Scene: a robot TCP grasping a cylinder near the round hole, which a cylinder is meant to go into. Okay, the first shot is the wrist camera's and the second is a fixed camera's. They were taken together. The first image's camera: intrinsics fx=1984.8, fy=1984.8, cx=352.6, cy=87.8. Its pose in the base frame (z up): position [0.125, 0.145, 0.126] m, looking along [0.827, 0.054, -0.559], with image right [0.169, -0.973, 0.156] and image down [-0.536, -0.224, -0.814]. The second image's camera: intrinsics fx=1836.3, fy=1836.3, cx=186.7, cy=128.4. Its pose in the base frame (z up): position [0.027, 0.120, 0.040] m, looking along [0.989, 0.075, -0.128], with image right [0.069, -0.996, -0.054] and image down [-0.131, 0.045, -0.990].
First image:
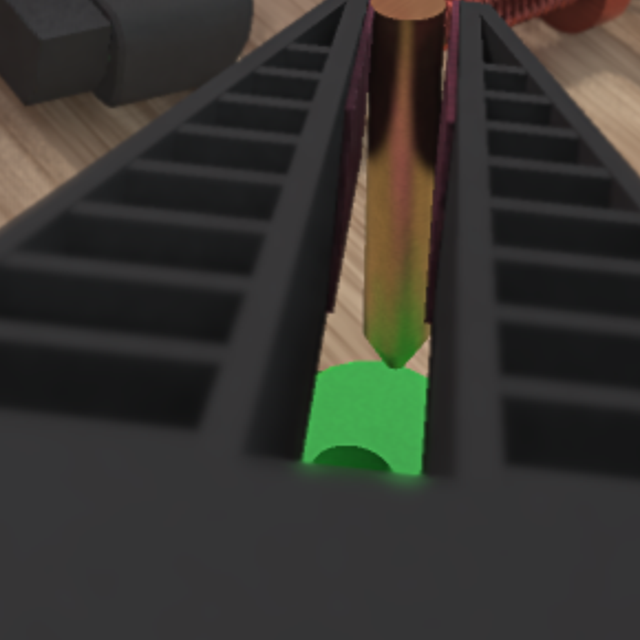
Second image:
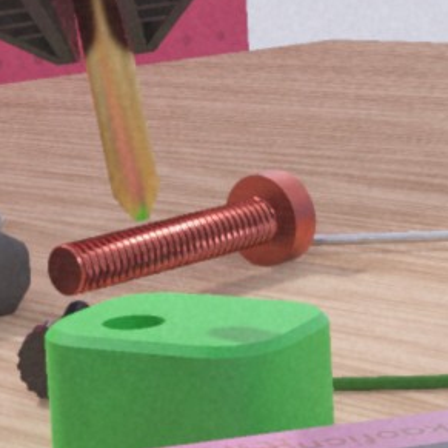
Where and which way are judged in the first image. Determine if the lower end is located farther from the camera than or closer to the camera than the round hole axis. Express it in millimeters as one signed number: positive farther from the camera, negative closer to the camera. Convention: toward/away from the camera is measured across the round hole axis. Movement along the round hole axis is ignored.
2.8
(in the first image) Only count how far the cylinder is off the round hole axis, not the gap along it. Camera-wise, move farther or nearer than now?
Nearer
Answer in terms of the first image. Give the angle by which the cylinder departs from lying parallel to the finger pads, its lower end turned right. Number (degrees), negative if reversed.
3
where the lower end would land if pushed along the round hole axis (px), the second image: [147, 316]
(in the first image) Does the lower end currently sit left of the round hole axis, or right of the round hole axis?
right
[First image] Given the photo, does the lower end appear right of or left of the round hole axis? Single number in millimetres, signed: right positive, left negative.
1.7
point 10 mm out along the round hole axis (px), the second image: [129, 249]
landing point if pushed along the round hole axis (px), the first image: [373, 460]
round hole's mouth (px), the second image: [133, 322]
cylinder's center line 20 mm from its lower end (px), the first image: [401, 190]
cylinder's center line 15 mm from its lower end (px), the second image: [120, 111]
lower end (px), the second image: [142, 219]
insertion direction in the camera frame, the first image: [-0.16, 0.81, 0.56]
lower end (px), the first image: [395, 362]
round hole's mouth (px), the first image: [352, 476]
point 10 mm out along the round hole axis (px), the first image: [368, 404]
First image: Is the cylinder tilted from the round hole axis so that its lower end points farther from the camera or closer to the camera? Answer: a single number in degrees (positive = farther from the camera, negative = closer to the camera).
-3
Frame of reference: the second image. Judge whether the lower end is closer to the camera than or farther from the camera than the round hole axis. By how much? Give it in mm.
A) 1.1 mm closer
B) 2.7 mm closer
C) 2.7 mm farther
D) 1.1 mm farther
C
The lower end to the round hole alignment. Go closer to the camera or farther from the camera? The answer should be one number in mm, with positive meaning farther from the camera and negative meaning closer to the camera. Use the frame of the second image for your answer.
-2.7
